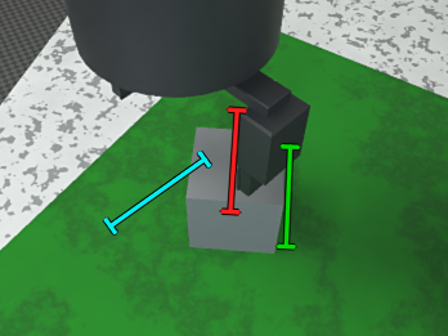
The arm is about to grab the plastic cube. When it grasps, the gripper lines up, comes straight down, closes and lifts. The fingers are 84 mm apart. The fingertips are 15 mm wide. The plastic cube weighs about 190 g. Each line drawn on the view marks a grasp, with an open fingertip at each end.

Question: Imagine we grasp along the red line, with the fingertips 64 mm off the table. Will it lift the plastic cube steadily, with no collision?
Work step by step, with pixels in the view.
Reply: Open fingertips: (230, 211) and (237, 110)
Way in: clear.
Between the pads: nothing. They close 4 mm short of it.
Answer: No
